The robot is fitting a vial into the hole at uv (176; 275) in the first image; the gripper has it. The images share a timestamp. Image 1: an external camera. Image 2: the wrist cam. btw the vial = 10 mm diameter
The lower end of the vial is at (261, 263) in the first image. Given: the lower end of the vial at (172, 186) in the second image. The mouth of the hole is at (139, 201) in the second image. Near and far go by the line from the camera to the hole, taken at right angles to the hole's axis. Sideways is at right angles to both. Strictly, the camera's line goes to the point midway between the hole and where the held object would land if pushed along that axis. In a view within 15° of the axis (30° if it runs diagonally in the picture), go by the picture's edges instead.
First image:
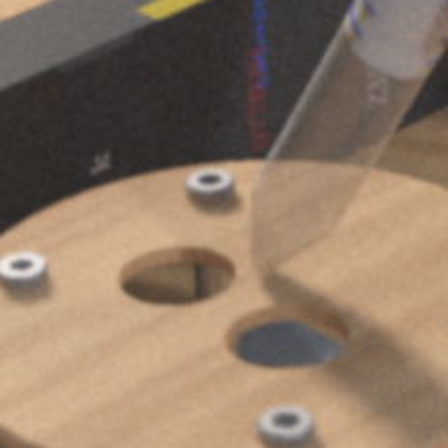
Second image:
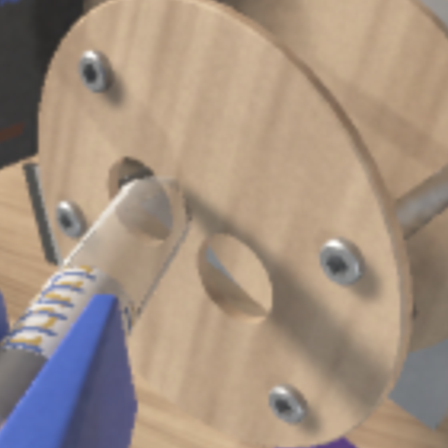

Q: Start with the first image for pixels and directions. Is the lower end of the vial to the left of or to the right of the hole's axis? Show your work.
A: Tip at (261, 263), hole at (176, 275)
Gap along the axis ≈ 0.7 mm
Pushed straight in, it lands at (261, 269)
Its miss has a component of 84.7 px to the right
Scale that way ≈ 9.0 px/mm
Offset = 84.7 / 9.0 = 9.4 mm
Answer: right

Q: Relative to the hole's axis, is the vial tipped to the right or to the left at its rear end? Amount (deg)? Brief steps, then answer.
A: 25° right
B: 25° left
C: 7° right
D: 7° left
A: Tip at (261, 263)
30 mm back along its center line: (378, 61)
If it were straight, that would be at (250, 11)
The difference has a component of 123.7 px to the right
At about 9.76 px/mm, that's 123.7 / 9.76 = 12.7 mm
Its rear end leans asin(12.7 / 30) = 25° that way, so its tip points to the left
Answer: A

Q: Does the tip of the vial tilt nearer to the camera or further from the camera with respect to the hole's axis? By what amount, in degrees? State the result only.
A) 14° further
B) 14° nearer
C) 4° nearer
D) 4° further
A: A
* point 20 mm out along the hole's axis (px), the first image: (166, 112)
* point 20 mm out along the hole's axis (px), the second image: (29, 254)
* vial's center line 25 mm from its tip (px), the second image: (111, 274)
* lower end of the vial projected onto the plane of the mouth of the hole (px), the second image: (176, 184)
